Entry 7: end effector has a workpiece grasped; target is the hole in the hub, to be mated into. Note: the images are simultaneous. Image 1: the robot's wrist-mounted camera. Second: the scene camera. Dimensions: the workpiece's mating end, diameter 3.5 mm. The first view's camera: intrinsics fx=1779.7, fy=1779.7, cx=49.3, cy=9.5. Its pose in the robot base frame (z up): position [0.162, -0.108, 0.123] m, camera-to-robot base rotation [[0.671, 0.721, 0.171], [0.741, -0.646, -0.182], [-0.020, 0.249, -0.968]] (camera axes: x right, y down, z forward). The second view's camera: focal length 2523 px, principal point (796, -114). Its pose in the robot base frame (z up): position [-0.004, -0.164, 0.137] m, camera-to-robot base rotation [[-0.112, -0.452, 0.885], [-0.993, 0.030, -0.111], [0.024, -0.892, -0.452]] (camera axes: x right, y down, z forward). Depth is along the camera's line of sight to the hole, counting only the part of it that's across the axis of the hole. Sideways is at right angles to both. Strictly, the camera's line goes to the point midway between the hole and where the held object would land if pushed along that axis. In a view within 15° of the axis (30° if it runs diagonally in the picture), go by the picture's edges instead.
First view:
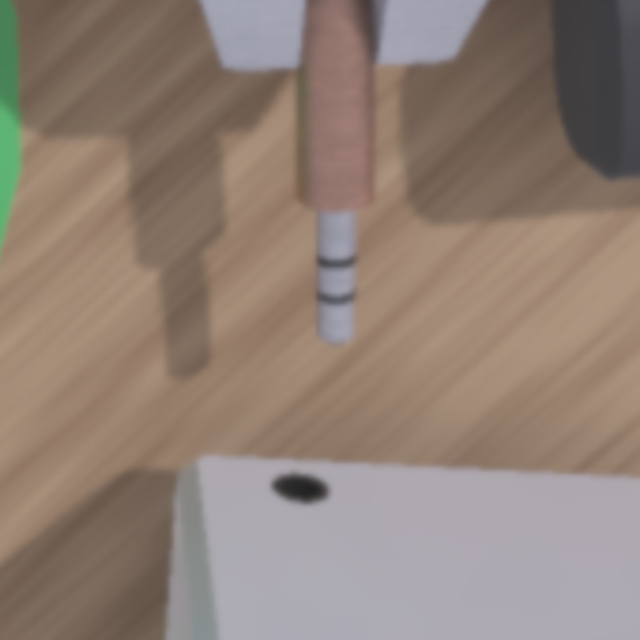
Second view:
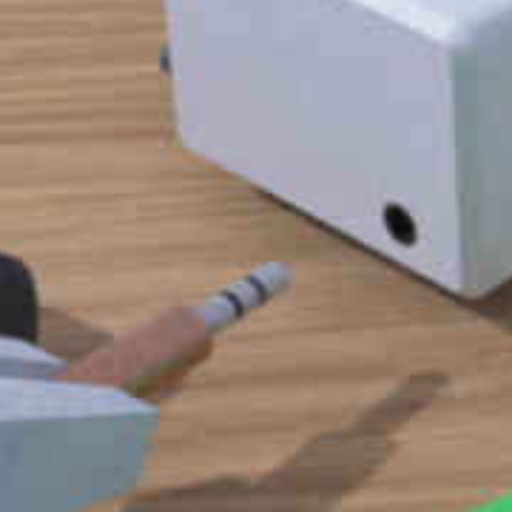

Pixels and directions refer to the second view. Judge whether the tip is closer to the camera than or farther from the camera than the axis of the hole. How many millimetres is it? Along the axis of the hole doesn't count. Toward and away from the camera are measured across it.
farther, 0.5 mm
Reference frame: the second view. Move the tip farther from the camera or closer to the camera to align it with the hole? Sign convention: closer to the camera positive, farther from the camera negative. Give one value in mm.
0.5
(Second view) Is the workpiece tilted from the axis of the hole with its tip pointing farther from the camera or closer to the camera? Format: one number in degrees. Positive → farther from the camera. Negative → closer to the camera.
5.6
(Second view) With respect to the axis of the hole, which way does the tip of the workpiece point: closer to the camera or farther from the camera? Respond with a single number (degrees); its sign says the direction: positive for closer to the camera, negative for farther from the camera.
-5.6
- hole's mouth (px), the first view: (300, 488)
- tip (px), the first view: (335, 338)
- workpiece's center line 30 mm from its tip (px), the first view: (334, 26)
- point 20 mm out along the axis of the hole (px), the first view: (318, 292)
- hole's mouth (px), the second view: (400, 224)
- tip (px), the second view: (281, 273)
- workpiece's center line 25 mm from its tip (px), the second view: (110, 382)
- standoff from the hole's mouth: 16.1 mm
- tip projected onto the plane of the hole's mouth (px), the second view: (389, 210)
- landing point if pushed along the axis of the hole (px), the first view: (320, 495)
